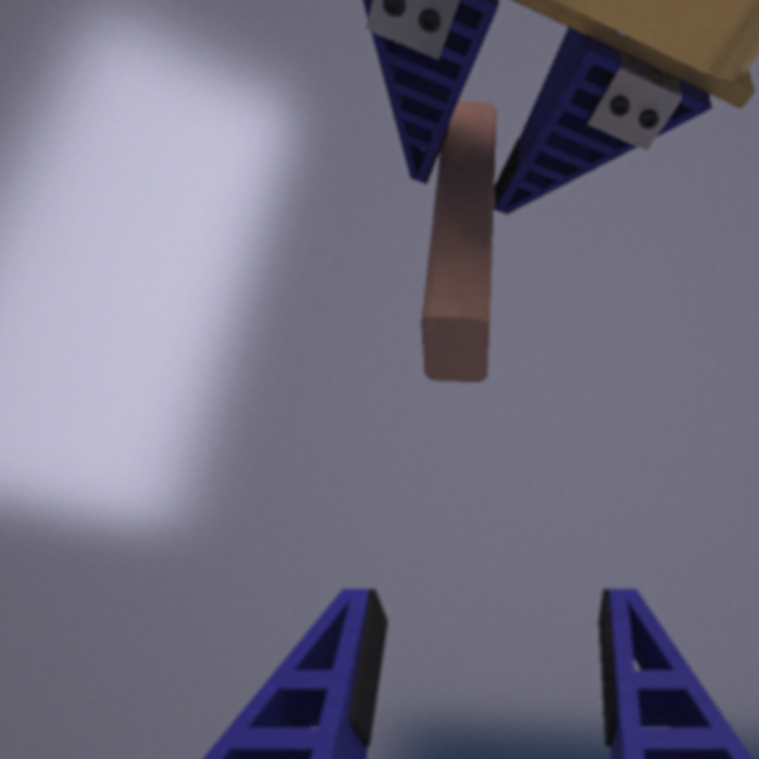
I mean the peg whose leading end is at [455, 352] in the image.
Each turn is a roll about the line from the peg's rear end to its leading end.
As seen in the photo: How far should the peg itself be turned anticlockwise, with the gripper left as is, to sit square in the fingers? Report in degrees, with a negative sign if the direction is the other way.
-19
